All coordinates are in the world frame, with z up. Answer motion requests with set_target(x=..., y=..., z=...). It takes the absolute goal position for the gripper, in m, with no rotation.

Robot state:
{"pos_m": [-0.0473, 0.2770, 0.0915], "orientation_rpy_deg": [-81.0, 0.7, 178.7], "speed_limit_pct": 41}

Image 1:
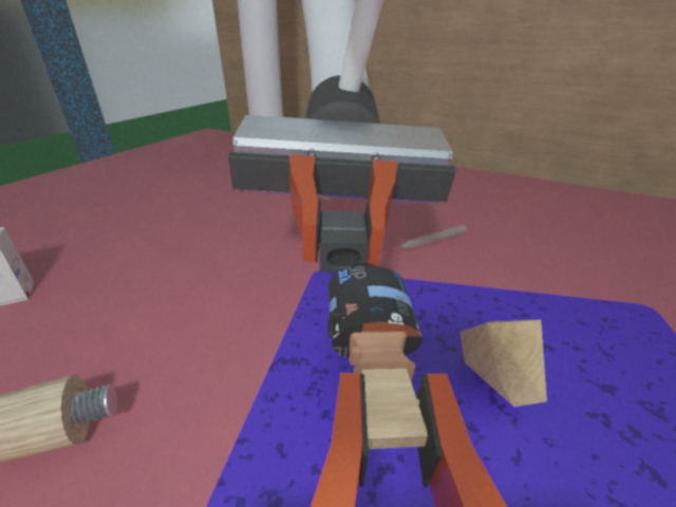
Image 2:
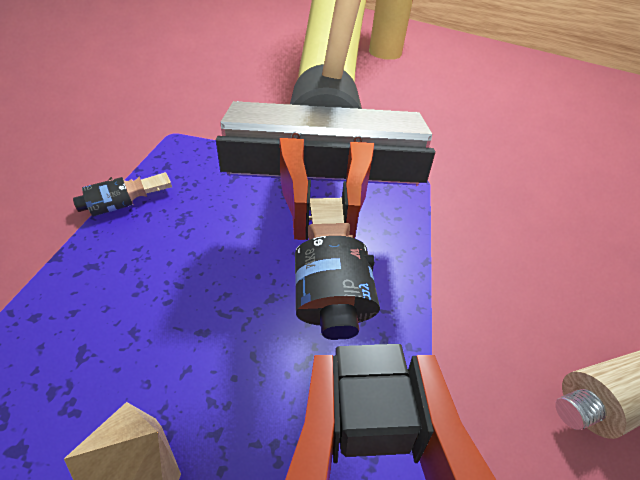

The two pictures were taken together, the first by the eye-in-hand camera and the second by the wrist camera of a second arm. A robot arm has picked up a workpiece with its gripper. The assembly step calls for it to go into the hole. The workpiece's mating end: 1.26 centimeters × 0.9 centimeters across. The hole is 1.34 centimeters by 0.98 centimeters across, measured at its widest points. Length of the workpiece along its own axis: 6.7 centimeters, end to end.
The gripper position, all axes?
[-0.0473, 0.2770, 0.0915]
